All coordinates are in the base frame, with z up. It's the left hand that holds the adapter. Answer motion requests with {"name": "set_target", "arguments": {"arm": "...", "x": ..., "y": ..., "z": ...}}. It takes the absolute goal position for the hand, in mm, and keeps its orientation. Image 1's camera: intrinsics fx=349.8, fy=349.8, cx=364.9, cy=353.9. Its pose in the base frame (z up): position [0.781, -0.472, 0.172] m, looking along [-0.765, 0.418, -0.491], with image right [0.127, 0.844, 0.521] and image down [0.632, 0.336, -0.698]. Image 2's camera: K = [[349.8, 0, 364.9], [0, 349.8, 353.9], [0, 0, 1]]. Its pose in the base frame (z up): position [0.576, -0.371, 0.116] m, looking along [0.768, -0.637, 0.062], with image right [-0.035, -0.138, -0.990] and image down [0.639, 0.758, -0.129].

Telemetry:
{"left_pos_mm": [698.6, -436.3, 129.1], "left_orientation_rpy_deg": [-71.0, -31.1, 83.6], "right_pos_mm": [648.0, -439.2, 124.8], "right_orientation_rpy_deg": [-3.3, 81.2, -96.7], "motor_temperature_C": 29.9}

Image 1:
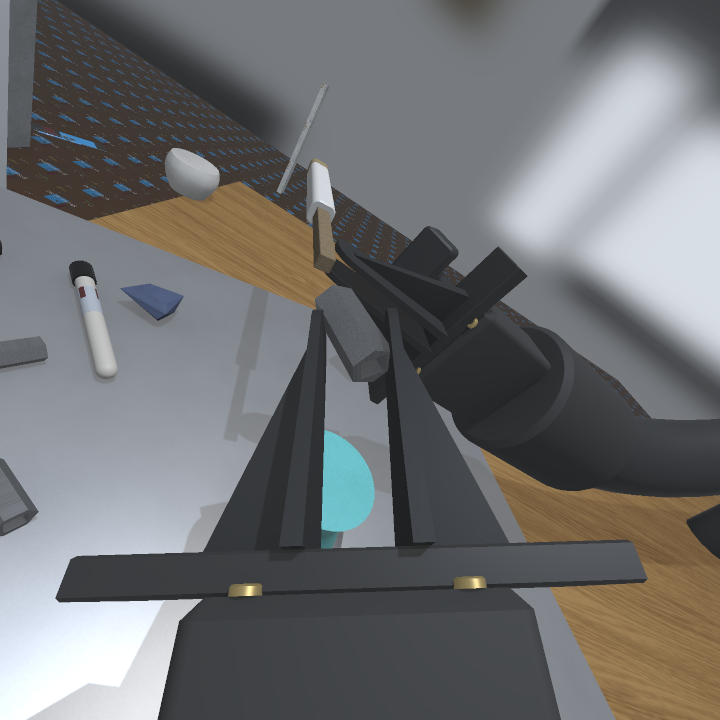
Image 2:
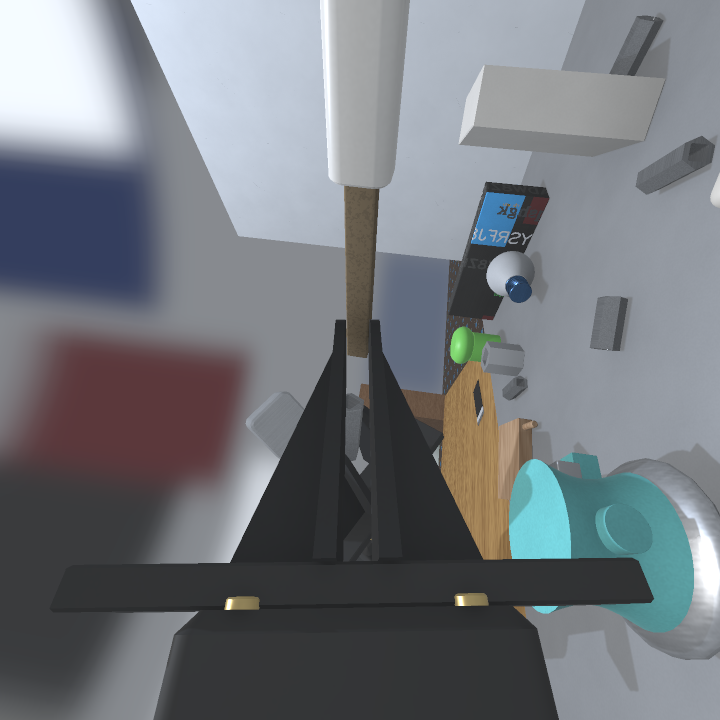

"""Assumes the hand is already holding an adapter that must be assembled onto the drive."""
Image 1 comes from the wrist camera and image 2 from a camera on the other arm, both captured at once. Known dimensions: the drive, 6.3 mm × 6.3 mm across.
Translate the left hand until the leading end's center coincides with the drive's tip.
{"name": "set_target", "arguments": {"arm": "left", "x": 666.9, "y": -436.1, "z": 125.8}}
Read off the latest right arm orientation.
[-3.3, 81.2, -96.7]
